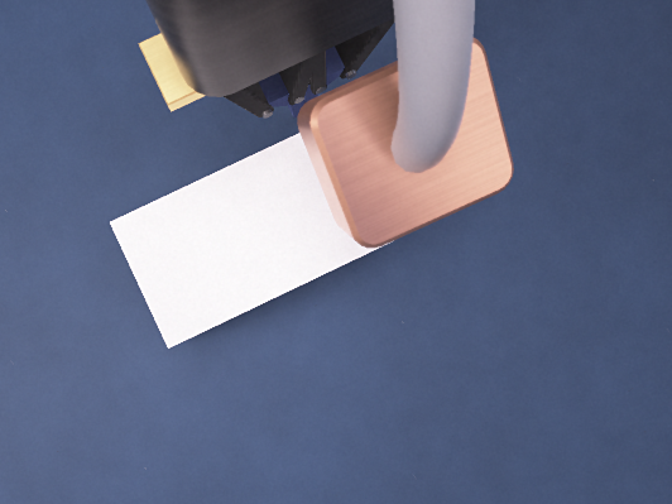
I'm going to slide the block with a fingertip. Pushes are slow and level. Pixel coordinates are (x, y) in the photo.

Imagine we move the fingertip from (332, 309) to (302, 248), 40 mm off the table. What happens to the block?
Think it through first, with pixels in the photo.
In the photo, it goes mostly up.
The center of mass is at (256, 236). Projected to the push's height, it's at (254, 231).
The push's line passes right of the center of mass.
Pushing up, right of the center of mass, turns it counterclockwise.
Answer: It slides, and turns counterclockwise by about 10° (seen from above).
